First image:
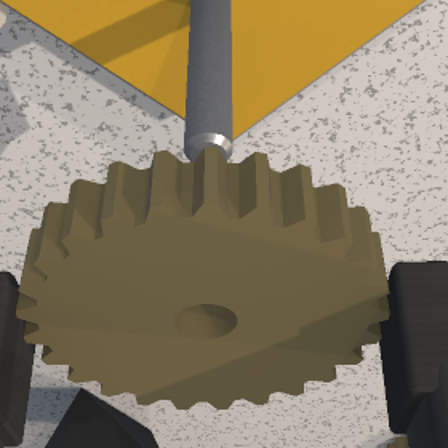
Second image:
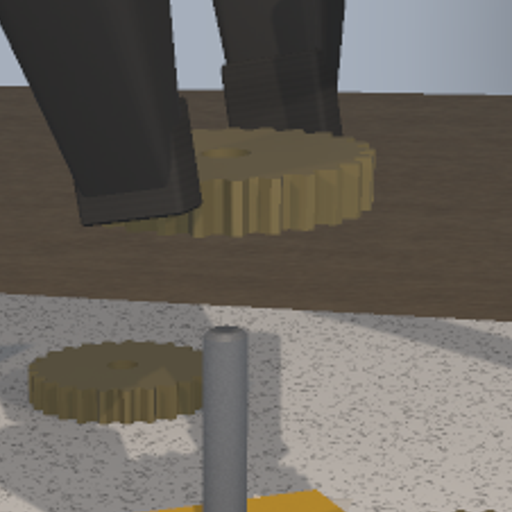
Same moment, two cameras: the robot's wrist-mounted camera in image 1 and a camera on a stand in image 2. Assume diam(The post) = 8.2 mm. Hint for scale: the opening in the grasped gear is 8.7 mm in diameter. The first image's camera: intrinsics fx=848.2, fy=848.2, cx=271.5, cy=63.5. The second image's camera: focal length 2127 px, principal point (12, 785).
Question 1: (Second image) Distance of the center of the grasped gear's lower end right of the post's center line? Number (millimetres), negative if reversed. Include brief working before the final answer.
Leading end at (225, 205), post at (225, 329)
Gap along the axis ≈ 22.0 mm
Pushed straight on, it lands at (225, 330)
Its miss has a component of 0.3 px left
Scale that way ≈ 5.6 px/mm
Offset = 0.3 / 5.6 = 0.1 mm
Answer: -0.1
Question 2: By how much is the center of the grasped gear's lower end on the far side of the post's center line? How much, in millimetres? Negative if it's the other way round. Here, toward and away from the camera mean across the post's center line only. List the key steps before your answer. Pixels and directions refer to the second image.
The second image: leading end at (225, 205), post at (225, 329)
The first image: leading end at (206, 266), post at (208, 154)
Let g be the gap along the axis, d the offset away from the second image's camera, and s the offset to the right in the second image
s ≈ 0.0 mm
In the second image it looks 21.2 mm out along the axis: 0.97 g + 0.25 d = 21.2
In the first image it looks 0.1 mm across the axis (right is positive): -0.89 d - 0.46 s = 0.1
Solving: g = 21.9 mm, d = -0.1 mm
Answer: -0.1
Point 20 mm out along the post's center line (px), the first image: (206, 255)
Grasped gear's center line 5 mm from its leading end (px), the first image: (206, 296)
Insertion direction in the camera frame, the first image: [-0.04, -0.66, 0.75]
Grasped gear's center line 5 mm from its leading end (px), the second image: (225, 176)
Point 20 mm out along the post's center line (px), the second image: (225, 217)
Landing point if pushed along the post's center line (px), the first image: (208, 154)
